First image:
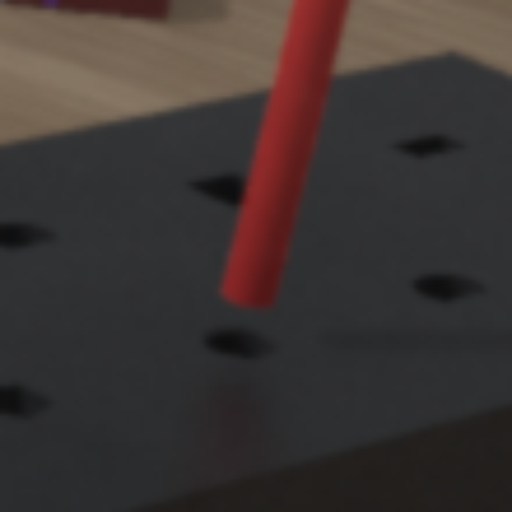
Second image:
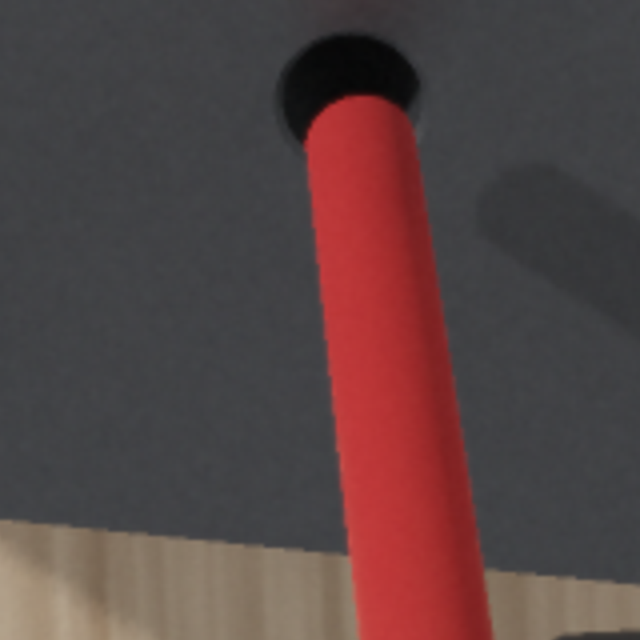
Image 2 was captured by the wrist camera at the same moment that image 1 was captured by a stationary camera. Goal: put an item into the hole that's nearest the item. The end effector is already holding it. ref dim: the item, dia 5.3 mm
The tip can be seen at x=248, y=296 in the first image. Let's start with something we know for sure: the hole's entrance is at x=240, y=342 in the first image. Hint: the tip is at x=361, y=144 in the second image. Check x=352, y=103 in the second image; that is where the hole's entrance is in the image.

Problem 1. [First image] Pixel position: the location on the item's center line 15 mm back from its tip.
x=283, y=157
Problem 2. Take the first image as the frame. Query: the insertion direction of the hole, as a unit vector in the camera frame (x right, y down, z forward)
[-0.12, 0.92, 0.37]
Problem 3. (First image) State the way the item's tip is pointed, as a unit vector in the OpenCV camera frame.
[-0.24, 0.90, 0.38]
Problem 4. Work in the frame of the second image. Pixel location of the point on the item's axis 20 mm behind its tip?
x=392, y=380
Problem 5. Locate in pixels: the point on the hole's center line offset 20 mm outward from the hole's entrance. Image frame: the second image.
x=353, y=289
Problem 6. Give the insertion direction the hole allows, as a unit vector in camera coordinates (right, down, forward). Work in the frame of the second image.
[-0.01, -0.25, 0.97]
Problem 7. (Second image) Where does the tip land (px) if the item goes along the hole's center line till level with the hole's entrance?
x=360, y=103
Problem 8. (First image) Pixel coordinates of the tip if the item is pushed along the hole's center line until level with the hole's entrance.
x=243, y=341
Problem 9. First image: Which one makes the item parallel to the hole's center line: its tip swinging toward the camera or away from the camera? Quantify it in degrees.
1 degree toward
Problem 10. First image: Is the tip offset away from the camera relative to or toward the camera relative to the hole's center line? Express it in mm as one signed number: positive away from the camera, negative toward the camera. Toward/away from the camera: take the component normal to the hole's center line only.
0
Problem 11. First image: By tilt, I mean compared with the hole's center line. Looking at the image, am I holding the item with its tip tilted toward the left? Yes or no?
Yes
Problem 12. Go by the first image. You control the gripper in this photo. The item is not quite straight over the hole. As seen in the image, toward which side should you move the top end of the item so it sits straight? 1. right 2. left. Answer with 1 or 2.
2
